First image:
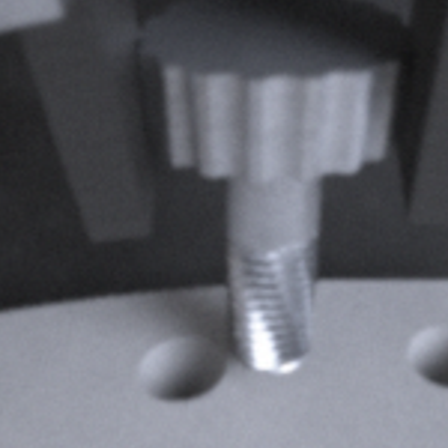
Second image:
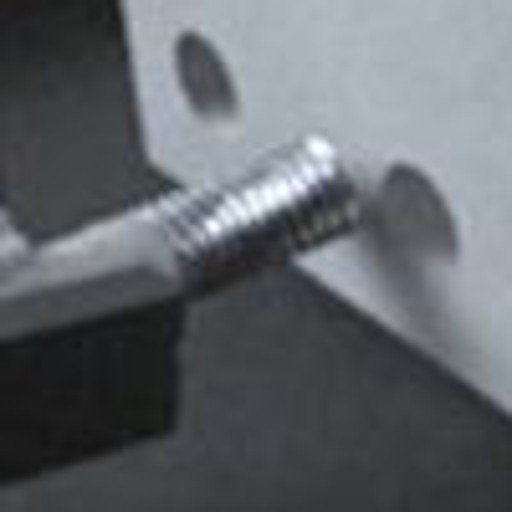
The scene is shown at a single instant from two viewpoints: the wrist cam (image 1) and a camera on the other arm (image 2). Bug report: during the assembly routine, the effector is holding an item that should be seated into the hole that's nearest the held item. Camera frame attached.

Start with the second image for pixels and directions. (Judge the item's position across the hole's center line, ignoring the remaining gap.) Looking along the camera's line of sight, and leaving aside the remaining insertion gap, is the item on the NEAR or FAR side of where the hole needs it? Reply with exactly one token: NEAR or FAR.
FAR
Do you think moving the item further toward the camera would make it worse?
No
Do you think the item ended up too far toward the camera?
No
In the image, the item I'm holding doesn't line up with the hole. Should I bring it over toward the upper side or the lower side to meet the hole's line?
lower
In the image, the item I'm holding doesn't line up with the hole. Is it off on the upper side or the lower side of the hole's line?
upper
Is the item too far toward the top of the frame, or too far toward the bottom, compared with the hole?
Too far toward the top
